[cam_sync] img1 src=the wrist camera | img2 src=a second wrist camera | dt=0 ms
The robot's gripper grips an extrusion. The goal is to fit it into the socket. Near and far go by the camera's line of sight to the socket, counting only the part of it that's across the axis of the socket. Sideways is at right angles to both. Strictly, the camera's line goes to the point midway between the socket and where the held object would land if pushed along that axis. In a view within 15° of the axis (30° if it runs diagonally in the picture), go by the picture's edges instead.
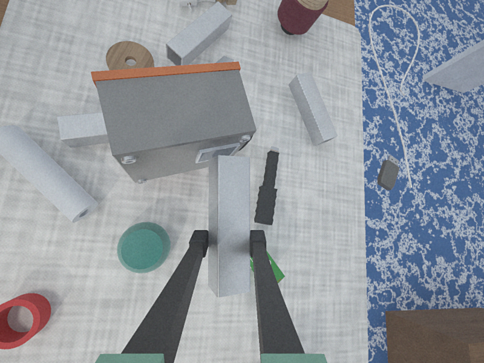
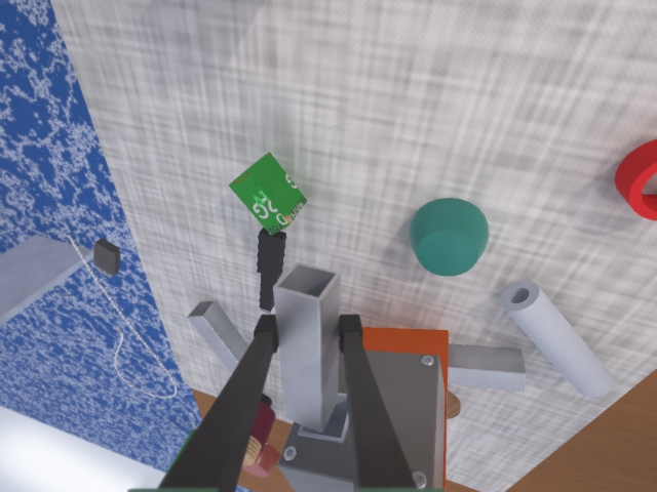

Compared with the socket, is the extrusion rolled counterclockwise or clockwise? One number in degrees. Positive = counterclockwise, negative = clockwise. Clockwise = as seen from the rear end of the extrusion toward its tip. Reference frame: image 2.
-5
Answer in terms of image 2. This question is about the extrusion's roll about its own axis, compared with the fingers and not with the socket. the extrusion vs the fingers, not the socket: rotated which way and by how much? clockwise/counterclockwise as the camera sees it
clockwise, 23°
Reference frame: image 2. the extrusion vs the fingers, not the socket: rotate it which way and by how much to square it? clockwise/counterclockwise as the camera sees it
counterclockwise, 23°
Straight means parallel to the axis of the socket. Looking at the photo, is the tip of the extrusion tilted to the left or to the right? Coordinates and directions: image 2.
To the left.
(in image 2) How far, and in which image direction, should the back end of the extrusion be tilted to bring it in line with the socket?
15° to the left
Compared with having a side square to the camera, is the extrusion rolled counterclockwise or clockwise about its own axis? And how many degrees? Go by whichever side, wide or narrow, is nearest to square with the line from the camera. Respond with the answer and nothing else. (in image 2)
clockwise, 27°
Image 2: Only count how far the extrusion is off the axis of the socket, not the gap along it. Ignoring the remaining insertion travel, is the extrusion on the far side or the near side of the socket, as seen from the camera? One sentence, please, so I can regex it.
It is on the far side.
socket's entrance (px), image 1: (216, 154)
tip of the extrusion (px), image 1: (228, 158)
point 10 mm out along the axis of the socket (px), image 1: (220, 170)
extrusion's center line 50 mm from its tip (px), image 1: (228, 242)
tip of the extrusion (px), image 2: (312, 407)
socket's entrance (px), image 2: (326, 413)
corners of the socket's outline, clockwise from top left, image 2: (314, 392), (351, 397), (340, 438), (301, 431)
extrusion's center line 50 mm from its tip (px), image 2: (309, 332)
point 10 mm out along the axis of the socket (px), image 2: (321, 402)
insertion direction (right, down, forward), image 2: [0.27, 0.81, 0.51]
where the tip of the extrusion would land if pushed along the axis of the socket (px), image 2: (314, 412)
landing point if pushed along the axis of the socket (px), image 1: (227, 152)
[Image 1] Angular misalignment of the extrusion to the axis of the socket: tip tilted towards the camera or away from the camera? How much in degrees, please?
towards, 4°
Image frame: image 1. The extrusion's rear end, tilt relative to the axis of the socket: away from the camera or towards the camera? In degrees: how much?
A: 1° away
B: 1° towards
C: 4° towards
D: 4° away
D
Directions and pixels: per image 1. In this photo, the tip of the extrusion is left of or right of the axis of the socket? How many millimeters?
right, 6.4 mm
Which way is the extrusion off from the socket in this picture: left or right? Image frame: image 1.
right
